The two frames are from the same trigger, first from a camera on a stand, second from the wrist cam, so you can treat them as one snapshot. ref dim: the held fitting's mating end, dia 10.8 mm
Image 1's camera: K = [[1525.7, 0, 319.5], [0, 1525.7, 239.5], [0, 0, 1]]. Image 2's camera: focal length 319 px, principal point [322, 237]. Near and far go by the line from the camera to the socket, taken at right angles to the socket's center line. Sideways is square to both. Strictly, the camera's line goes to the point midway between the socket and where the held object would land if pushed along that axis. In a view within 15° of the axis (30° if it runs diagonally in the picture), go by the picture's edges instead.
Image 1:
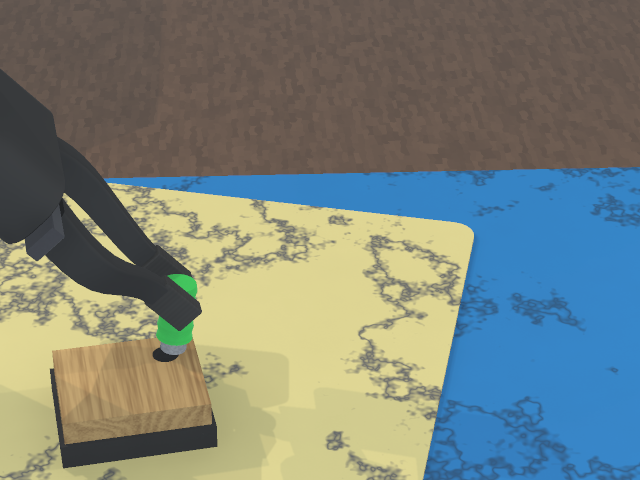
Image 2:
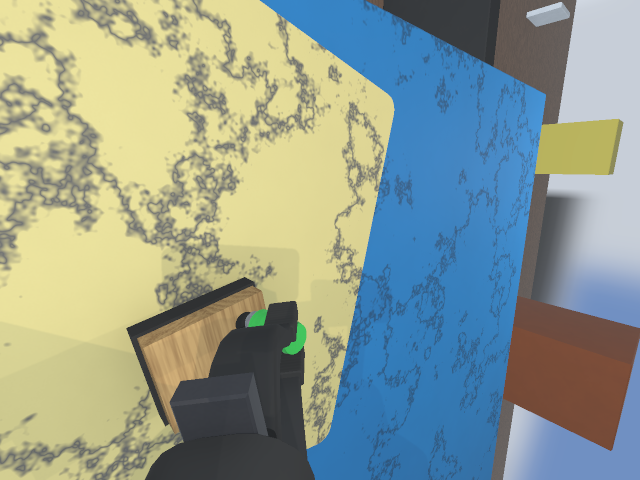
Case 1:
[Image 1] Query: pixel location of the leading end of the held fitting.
[173, 348]

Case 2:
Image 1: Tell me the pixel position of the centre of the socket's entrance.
[165, 354]

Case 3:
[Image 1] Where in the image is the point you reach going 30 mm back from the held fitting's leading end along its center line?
[179, 285]

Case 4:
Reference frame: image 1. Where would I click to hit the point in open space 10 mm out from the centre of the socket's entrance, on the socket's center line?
[164, 334]

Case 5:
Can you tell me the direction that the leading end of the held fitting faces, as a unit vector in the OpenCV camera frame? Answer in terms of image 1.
[-0.13, 0.87, 0.48]

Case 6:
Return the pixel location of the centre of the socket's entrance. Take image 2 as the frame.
[245, 322]

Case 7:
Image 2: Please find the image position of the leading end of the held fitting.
[253, 320]

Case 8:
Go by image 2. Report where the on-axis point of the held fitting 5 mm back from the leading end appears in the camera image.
[259, 323]

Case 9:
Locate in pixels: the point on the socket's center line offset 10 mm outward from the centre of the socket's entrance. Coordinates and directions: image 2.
[255, 329]

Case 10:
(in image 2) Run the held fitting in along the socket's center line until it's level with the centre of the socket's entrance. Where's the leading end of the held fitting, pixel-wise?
[250, 319]

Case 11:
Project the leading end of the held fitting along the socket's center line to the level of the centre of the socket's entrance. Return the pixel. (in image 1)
[173, 353]

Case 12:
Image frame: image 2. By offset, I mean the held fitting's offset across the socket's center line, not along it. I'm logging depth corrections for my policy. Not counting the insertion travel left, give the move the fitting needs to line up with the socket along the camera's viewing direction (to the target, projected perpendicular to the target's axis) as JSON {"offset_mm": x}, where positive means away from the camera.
{"offset_mm": -1.8}

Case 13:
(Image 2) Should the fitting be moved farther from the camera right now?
No

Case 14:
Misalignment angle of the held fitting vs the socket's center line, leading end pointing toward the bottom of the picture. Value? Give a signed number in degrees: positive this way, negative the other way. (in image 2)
7

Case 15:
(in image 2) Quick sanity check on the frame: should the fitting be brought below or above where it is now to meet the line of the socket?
Below

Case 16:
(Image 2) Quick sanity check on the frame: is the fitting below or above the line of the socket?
Above

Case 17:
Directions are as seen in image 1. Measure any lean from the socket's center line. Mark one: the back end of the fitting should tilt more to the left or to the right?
left

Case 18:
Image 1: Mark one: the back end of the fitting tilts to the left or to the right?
right

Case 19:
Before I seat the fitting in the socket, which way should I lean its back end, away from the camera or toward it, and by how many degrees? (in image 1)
Toward the camera, by 3 degrees.

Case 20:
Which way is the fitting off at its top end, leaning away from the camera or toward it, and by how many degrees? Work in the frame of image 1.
Away from the camera, 3°
